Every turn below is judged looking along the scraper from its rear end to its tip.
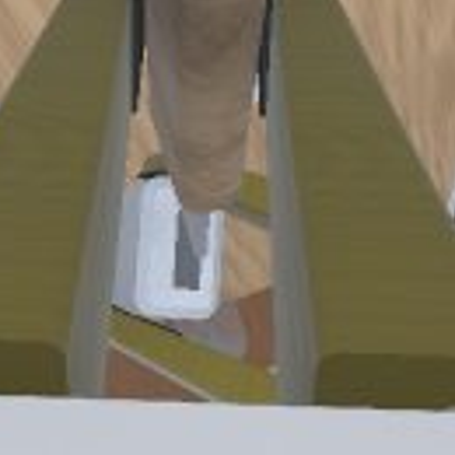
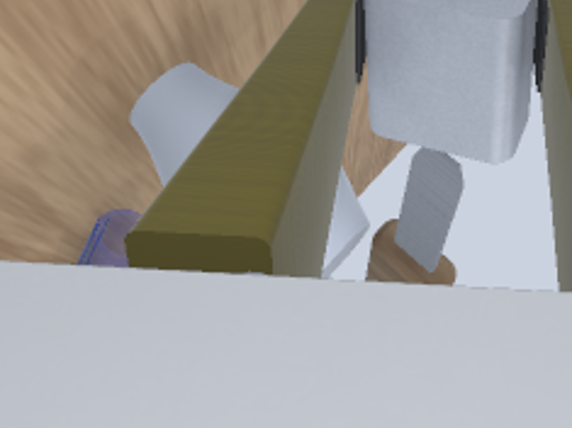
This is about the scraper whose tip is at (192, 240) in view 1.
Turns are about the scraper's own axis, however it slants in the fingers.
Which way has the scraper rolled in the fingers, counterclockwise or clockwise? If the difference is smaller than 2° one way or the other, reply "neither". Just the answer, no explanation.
counterclockwise
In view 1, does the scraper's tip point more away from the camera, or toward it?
away
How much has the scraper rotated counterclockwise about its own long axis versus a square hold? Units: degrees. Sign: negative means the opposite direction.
19.1
